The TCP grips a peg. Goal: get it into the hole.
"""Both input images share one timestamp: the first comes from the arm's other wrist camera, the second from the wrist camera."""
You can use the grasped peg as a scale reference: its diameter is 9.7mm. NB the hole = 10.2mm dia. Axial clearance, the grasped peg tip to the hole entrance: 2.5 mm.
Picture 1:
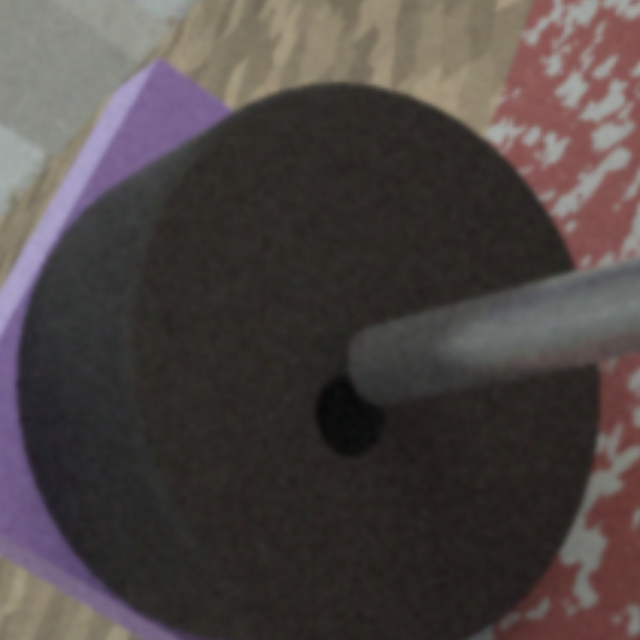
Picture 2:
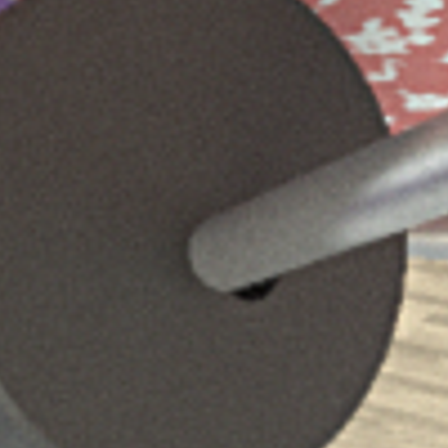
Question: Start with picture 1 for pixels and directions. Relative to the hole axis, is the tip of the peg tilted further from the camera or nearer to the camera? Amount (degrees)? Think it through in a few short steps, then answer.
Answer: If it were straight, the peg would be seen about 35° from end-on
It's seen about 44° from end-on
Its tail end leans 44 - 35 = 9° further from the camera, so its tip points nearer to the camera
Answer: nearer, 9°
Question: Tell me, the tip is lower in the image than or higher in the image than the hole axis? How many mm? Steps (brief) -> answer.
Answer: Tip at [377, 366], hole at [350, 416]
Gap along the axis ≈ 2.5 mm
Pushed straight in, it lands at [366, 368]
Its miss has a component of 43.4 px toward the top of the picture
Scale that way ≈ 8.17 px/mm
Offset = 43.4 / 8.17 = 5.3 mm
Answer: higher, 5.3 mm
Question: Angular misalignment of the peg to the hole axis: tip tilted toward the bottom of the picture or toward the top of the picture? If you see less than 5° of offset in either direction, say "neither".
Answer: neither
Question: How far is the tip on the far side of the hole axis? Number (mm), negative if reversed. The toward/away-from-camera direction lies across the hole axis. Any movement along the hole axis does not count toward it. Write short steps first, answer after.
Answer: Picture 1: tip at [377, 366], hole at [350, 416]
Picture 2: tip at [222, 254], hole at [250, 263]
Let g be the gap along the axis, d the offset away from picture 1's camera, and s the offset downward in picture 1
s ≈ -5.3 mm
In picture 1 it looks 4.3 mm out along the axis: 0.55 g + 0.83 d + 0.02 s = 4.3
In picture 2 it looks -3.2 mm out along the axis: 0.64 g - 0.25 d + 0.73 s = -3.2
Solving: g = 2.5 mm, d = 3.7 mm
Answer: 3.7
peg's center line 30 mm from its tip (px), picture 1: [565, 322]
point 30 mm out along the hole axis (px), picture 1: [506, 391]
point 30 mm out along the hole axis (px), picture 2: [429, 236]
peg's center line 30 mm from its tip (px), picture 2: [380, 189]
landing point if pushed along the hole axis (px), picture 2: [210, 256]
